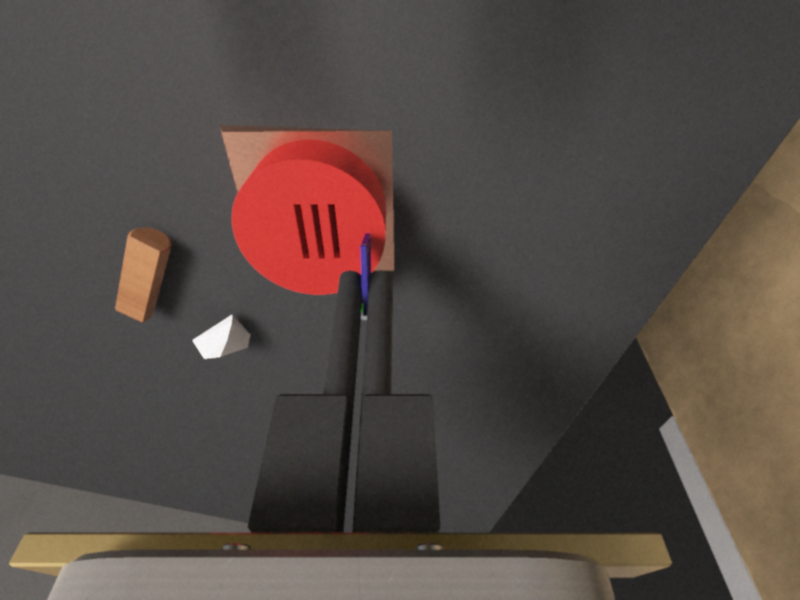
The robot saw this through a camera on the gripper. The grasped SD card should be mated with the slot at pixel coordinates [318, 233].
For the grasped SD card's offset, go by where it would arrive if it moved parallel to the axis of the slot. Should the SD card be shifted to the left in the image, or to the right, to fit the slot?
It should be shifted to the left.

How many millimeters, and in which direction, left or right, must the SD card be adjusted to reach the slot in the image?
21.8 mm, left

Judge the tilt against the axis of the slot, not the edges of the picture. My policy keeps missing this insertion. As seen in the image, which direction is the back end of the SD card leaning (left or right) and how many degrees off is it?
Left, 4.0 degrees

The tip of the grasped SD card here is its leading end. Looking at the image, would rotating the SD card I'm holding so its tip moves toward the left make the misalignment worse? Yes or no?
No

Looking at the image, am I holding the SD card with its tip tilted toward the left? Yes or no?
No

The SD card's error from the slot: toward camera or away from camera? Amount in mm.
Away from camera, 6.0 mm.

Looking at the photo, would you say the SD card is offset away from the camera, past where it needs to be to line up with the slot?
Yes

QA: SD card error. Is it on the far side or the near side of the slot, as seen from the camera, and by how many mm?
Far side, 6.0 mm

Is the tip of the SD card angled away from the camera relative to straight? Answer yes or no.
yes
